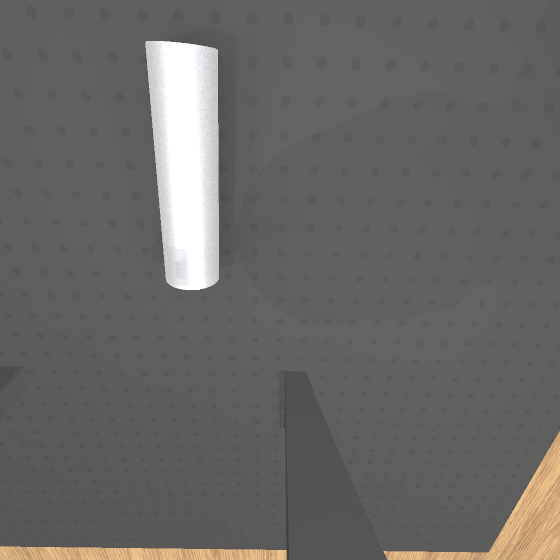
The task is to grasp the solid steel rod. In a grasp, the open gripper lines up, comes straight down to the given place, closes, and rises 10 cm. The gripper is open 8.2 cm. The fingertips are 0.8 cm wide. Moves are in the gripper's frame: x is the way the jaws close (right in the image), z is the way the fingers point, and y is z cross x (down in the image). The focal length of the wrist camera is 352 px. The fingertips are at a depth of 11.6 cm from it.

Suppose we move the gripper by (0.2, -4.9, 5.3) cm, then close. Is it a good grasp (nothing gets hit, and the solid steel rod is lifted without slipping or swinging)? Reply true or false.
false
